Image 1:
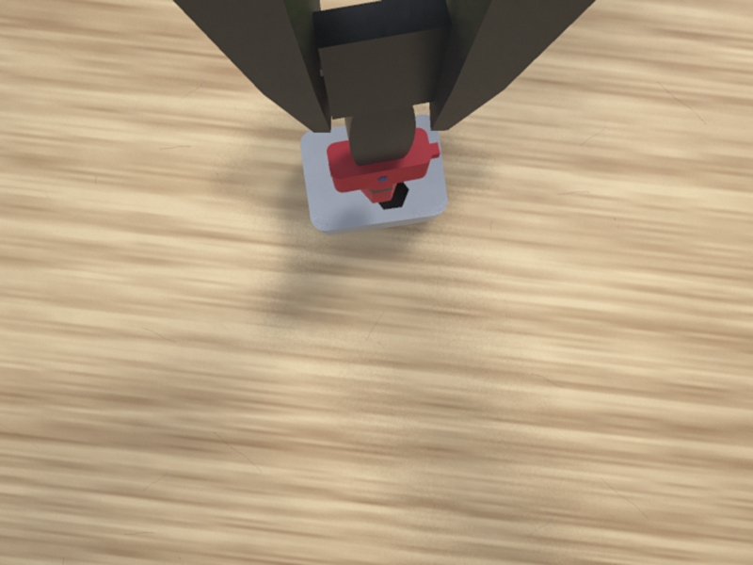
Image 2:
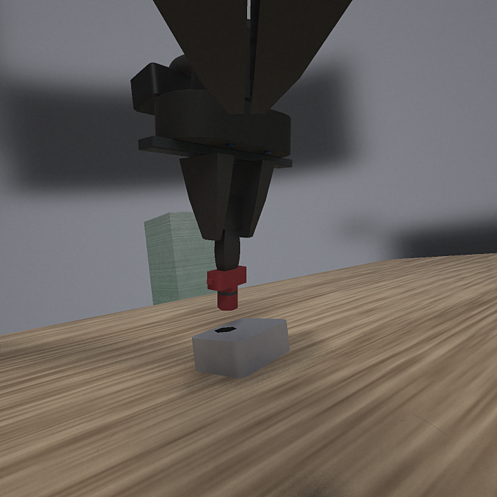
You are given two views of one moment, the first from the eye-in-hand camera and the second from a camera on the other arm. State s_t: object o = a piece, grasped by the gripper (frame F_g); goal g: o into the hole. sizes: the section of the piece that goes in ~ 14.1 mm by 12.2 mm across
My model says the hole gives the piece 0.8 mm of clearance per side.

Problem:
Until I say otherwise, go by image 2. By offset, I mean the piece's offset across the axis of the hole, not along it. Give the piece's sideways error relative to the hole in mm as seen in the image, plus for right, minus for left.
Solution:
+3 mm

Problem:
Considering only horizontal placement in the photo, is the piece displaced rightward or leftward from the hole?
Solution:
It's displaced rightward.

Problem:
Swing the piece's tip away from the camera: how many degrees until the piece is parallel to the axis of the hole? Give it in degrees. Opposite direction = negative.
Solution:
-8.7

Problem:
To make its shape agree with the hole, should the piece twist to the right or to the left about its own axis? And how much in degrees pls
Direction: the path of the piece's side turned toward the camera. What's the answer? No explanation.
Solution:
left, 3.1 degrees

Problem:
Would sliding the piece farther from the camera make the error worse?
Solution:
Yes

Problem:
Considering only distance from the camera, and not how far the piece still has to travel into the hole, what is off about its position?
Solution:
It is too far from the camera

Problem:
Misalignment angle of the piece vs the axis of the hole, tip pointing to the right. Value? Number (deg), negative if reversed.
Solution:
-6.4

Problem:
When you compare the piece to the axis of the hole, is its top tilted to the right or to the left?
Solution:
right
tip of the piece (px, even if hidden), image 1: (378, 187)
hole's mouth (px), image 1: (390, 192)
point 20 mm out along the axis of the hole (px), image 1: (392, 181)
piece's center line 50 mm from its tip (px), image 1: (379, 109)
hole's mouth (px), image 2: (225, 329)
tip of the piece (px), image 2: (227, 308)
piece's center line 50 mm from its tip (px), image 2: (227, 236)
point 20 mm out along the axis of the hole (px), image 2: (222, 300)
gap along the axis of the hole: 0.014 m
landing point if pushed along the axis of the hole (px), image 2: (229, 327)
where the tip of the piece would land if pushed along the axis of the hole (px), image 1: (378, 194)
